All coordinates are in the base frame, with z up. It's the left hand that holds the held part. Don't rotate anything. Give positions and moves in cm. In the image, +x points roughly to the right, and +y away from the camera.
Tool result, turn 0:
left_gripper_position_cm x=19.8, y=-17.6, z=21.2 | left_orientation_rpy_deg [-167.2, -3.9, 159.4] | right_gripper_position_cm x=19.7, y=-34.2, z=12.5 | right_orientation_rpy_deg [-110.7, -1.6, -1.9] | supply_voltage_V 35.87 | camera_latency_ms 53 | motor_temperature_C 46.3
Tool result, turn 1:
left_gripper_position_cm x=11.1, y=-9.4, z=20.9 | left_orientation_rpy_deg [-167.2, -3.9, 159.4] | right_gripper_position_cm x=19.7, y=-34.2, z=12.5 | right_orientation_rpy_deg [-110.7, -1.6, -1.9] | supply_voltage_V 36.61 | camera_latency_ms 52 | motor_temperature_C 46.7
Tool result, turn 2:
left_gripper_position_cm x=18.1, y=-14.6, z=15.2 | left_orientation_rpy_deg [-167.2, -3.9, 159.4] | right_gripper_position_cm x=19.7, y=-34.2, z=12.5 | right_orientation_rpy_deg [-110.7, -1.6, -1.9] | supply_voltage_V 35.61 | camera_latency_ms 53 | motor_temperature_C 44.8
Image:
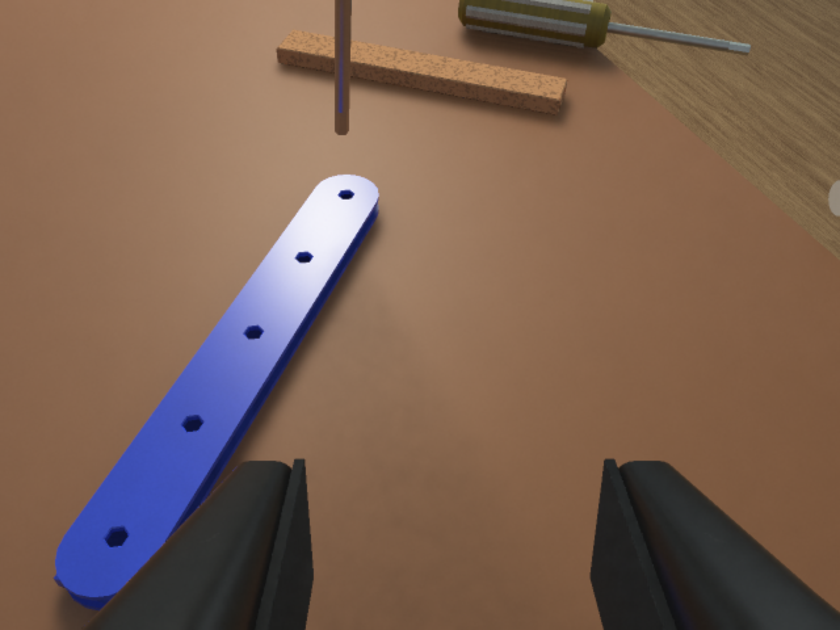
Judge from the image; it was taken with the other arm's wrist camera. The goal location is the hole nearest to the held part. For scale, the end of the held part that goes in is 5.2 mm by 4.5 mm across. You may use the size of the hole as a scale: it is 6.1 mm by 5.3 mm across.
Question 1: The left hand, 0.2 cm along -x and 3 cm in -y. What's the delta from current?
x=-0.2, y=-3.0, z=0.0
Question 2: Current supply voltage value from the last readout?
35.61 V
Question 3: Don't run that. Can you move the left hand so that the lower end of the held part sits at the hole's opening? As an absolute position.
x=18.1, y=-14.5, z=12.3
